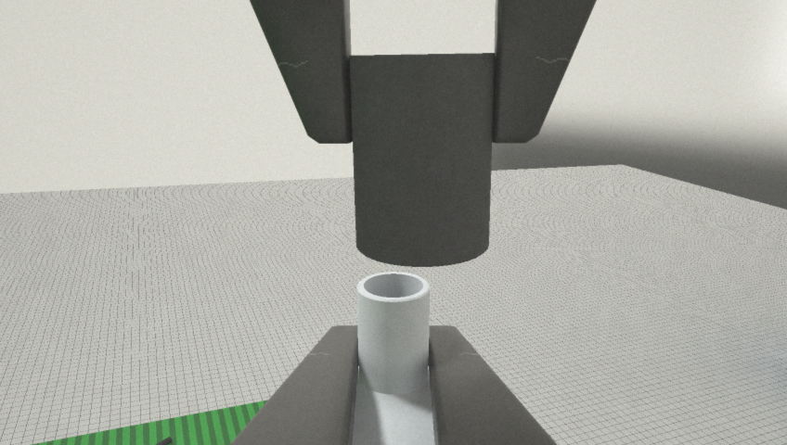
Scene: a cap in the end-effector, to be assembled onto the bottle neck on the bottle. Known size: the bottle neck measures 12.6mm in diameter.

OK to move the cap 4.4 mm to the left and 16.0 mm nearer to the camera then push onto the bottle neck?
Not yet. That move goes the wrong way. Move the cap 4.4 mm to the left and 16.0 mm further from the camera. Then guide it straight on.
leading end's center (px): (422, 244)
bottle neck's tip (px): (393, 285)
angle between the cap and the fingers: 0.0 deg
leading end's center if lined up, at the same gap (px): (393, 212)
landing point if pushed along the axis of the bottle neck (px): (420, 329)
